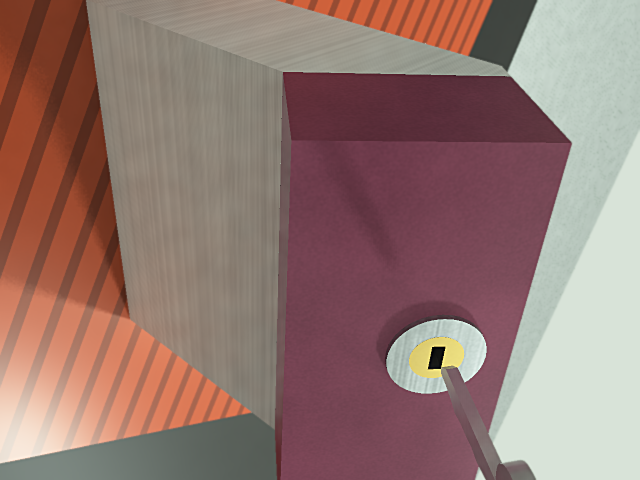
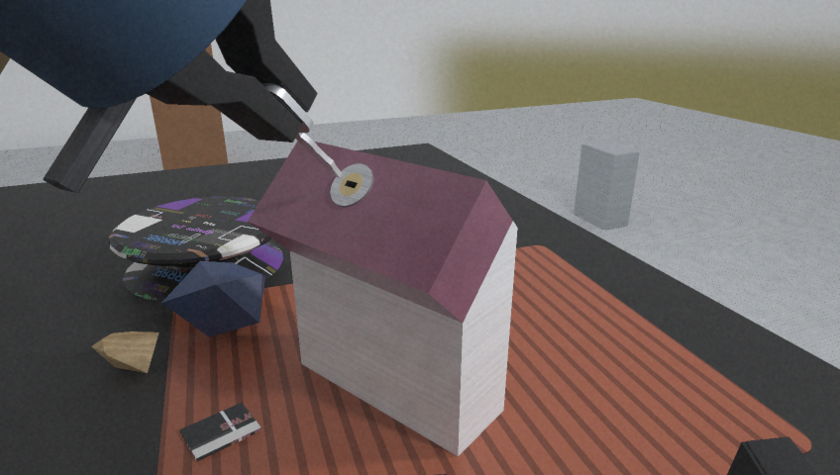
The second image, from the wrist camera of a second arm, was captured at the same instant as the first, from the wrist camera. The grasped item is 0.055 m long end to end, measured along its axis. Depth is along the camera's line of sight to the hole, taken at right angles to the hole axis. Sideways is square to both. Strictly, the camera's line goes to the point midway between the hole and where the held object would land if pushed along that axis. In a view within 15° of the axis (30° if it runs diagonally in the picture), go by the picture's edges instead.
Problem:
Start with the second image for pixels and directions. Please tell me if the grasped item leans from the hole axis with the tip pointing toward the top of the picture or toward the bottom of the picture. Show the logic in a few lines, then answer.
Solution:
Tip at [339, 175]
20 mm back along its center line: [312, 147]
If it were straight, that would be at [312, 149]
The difference has a component of 1.3 px toward the top of the picture
At about 2.42 px/mm, that's 1.3 / 2.42 = 0.5 mm
Its tail end leans asin(0.5 / 20) = 1° that way, so its tip points toward the bottom of the picture
So: down

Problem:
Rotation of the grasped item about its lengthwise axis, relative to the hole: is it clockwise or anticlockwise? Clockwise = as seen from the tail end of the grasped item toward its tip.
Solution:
anticlockwise

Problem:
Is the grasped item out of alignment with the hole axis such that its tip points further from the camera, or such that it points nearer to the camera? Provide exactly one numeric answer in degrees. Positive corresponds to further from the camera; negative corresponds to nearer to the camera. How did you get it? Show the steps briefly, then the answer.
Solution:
If it were straight, the grasped item would be seen about 49° from end-on
It's seen about 53° from end-on
Its tail end leans 53 - 49 = 4° further from the camera, so its tip points nearer to the camera
So: -4

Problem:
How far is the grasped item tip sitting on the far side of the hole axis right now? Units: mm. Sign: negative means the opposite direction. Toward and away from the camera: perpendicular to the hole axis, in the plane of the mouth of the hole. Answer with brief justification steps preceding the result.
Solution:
The second image: tip at [339, 175], hole at [351, 184]
The first image: tip at [446, 369], hole at [436, 357]
Let g be the gap along the axis, d the offset away from the second image's camera, and s the offset downward in the second image
s ≈ 0.6 mm
In the second image it looks 6.3 mm out along the axis: 0.74 g + 0.67 d = 6.3
In the first image it looks 2.9 mm out along the axis: 0.72 g - 0.51 d - 0.46 s = 2.9
Solving: g = 6.2 mm, d = 2.5 mm
So: 2.5

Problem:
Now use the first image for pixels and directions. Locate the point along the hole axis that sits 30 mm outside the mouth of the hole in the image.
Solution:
[475, 475]

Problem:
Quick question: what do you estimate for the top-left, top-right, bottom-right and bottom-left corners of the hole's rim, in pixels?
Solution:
[432, 346], [445, 346], [440, 368], [427, 369]

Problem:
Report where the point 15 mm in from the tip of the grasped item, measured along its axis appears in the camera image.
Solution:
[471, 423]

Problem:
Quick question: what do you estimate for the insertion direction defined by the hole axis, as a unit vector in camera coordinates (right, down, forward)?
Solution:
[-0.09, -0.56, 0.83]

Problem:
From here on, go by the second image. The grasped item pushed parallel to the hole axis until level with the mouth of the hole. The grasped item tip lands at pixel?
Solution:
[347, 182]

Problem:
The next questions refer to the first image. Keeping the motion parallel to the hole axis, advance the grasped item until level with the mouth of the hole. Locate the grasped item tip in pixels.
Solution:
[439, 348]

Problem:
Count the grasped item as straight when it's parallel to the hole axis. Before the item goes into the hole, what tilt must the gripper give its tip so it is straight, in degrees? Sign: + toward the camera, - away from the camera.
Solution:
+2°
